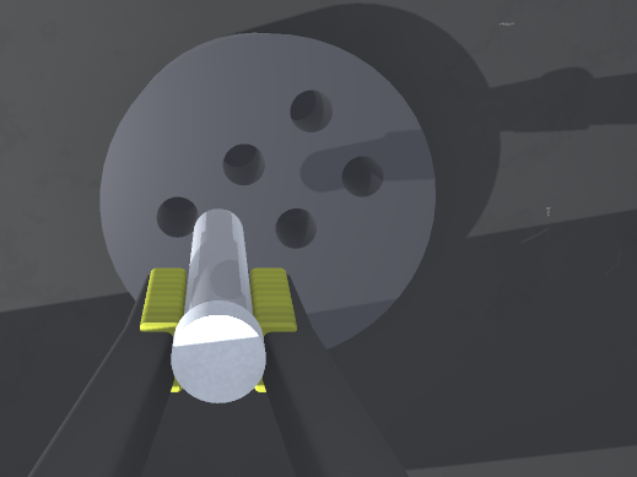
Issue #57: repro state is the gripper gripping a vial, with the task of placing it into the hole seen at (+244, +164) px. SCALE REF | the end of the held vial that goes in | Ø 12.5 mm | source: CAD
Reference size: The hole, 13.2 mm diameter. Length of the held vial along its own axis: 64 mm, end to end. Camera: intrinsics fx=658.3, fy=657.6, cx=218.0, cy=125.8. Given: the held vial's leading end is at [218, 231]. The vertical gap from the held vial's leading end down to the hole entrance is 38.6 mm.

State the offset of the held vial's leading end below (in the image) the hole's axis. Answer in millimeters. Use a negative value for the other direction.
9.1

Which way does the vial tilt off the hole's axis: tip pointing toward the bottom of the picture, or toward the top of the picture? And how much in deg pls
1 degree up

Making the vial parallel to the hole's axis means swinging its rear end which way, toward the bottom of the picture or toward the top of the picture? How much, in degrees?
1 degree up

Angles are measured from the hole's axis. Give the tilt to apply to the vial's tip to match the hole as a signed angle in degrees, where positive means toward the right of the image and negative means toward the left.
-2°

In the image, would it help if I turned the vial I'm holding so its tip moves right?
No
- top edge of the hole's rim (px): [244, 143]
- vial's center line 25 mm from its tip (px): [218, 268]
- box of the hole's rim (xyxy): [222, 143, 265, 185]
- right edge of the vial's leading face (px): [240, 231]
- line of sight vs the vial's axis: 18 degrees
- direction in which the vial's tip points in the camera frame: [0.00, -0.16, 0.99]
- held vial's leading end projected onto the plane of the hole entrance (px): [213, 193]
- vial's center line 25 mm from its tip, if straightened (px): [222, 266]
